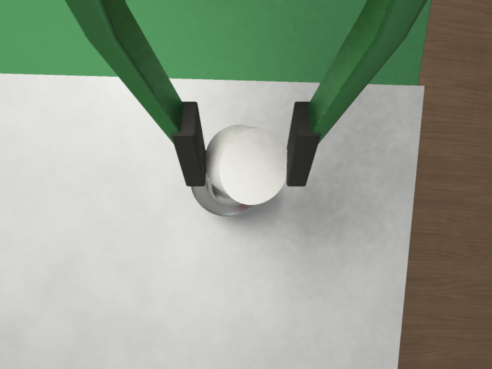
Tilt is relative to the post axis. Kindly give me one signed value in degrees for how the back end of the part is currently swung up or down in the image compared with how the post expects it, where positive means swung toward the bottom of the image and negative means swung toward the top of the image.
+4°
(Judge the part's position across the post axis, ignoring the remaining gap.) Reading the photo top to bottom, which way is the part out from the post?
Toward the top
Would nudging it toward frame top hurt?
Yes
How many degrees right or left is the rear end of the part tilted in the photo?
19° right.
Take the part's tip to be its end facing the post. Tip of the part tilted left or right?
Left
